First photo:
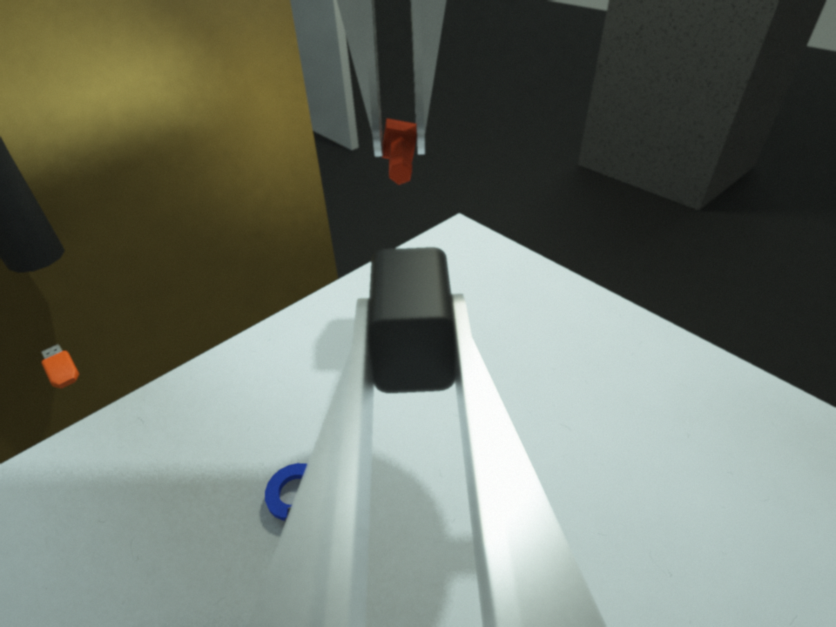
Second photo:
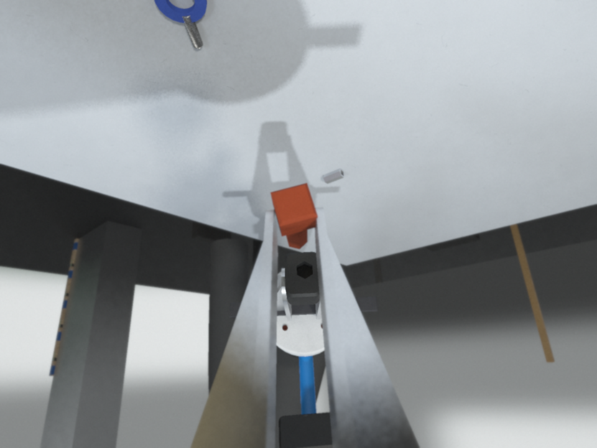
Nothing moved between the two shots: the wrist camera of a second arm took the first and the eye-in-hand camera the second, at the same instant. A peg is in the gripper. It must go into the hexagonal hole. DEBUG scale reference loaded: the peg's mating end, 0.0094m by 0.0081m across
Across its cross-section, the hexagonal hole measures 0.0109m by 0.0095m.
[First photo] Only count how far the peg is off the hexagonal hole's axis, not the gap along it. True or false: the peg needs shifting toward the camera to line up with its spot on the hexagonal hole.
False

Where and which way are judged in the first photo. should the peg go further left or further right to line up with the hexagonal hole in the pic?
further right

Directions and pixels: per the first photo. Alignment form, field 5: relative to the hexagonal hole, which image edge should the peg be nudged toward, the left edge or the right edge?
Right edge
